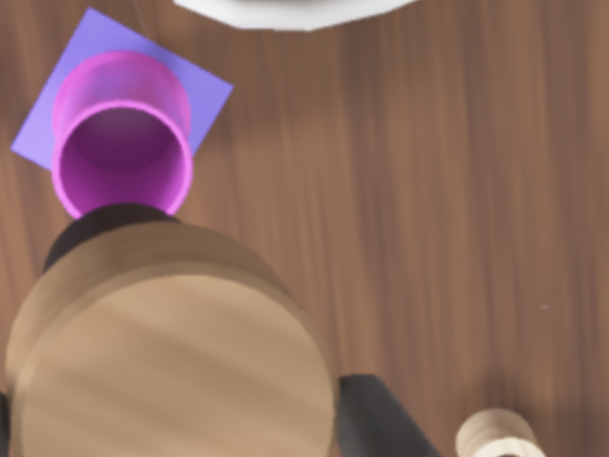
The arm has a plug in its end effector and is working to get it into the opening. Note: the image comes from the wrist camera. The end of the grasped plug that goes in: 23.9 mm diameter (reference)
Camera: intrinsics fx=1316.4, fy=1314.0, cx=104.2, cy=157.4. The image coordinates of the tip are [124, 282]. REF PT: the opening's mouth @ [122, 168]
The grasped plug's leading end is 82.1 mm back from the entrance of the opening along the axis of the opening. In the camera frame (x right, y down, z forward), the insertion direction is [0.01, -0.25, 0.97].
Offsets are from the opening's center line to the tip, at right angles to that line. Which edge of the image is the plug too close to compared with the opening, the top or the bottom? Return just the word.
top
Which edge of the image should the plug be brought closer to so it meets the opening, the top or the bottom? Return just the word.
bottom
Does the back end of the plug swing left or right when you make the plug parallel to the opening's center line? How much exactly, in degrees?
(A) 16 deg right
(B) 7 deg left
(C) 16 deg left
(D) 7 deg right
B
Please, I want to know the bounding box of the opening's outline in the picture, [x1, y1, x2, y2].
[59, 106, 185, 228]
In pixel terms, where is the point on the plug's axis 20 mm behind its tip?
[146, 338]
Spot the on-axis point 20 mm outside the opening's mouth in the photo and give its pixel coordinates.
[122, 196]
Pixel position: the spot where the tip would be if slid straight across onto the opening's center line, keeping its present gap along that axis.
[124, 325]
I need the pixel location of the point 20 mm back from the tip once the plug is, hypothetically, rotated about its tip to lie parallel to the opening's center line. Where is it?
[125, 340]
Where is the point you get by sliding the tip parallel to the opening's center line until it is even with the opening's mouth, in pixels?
[122, 137]
